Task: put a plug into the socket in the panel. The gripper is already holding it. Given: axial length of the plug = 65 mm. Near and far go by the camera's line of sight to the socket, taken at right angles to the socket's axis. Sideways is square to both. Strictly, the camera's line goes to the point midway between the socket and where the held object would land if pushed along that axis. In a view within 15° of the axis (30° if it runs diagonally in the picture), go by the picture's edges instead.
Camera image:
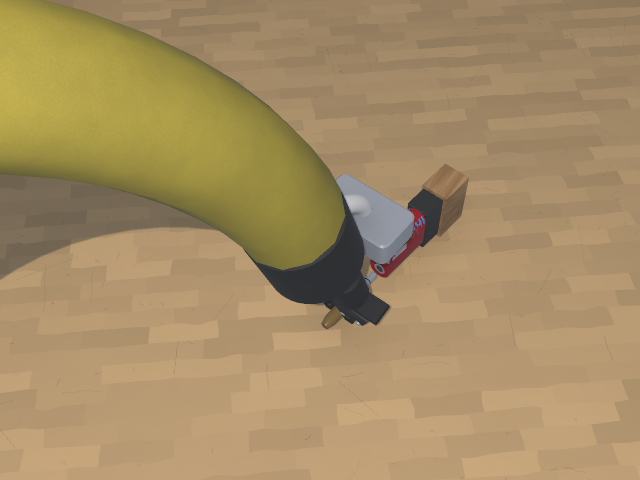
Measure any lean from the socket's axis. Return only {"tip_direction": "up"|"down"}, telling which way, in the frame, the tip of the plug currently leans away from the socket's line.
{"tip_direction": "up"}
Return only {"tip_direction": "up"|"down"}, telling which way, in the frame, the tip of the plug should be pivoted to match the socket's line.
{"tip_direction": "down"}
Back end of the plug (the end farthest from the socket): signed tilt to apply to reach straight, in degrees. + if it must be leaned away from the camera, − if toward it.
-7°
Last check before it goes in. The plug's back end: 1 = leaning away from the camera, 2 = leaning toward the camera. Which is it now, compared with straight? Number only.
1
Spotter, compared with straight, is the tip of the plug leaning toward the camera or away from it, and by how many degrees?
Toward the camera, 7°
